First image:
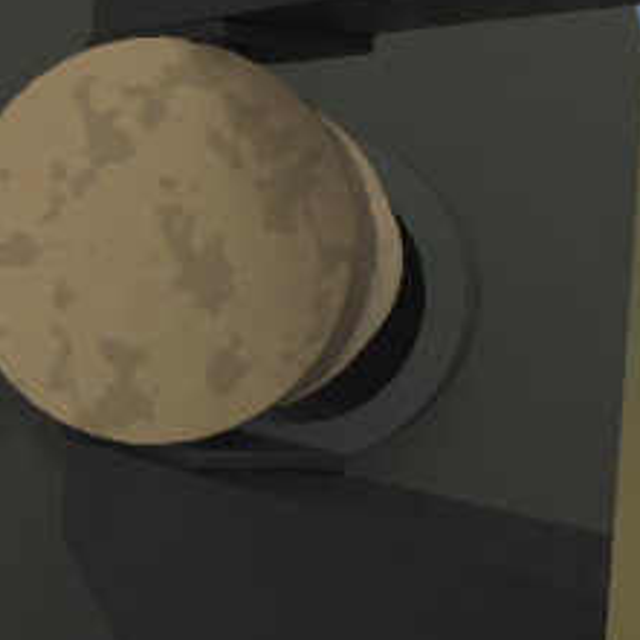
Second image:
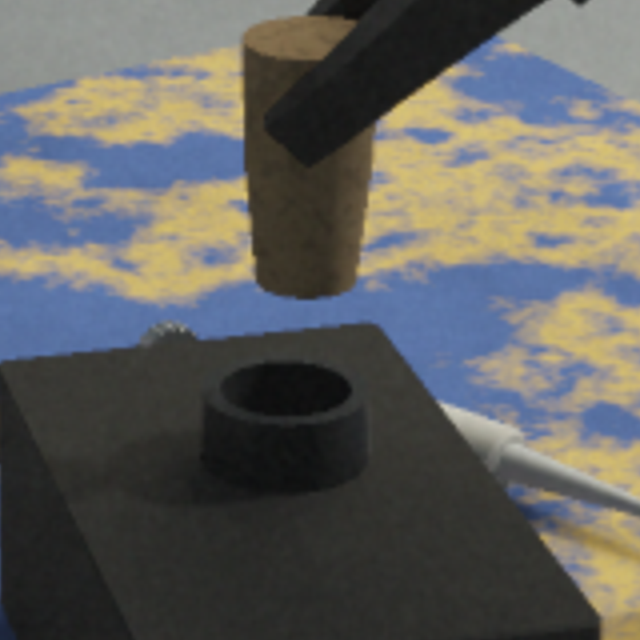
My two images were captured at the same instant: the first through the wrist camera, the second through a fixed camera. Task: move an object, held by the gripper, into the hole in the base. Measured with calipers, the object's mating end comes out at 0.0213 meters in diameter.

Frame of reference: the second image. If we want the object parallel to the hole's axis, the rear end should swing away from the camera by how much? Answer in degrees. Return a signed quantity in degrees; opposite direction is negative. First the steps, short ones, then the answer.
Tip at (305, 279)
30 mm back along its center line: (309, 110)
If it were straight, that would be at (309, 111)
The difference has a component of 0.9 px away from the camera
At about 2.13 px/mm, that's 0.9 / 2.13 = 0.4 mm
Its rear end leans asin(0.4 / 30) = 1° that way, so its tip points towards the camera
So: -1

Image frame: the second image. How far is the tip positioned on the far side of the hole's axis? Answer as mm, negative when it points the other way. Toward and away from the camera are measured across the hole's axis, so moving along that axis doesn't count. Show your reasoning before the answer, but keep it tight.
Tip at (305, 279), hole at (285, 388)
Gap along the axis ≈ 19.0 mm
Pushed straight in, it lands at (303, 382)
Its miss has a component of 6.7 px away from the camera
Scale that way ≈ 2.47 px/mm
Offset = 6.7 / 2.47 = 2.7 mm
So: 2.7

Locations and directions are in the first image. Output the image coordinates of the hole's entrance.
(290, 293)

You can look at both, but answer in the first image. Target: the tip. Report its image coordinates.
(286, 259)

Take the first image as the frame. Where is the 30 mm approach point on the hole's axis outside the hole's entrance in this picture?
(214, 295)

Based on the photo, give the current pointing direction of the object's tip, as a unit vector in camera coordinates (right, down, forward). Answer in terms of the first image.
[0.40, 0.01, 0.92]

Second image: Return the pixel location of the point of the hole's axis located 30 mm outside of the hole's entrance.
(288, 224)

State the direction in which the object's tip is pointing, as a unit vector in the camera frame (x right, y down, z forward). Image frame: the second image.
[0.03, 0.90, 0.43]

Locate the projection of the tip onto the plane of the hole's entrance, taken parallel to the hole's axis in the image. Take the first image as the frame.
(327, 262)
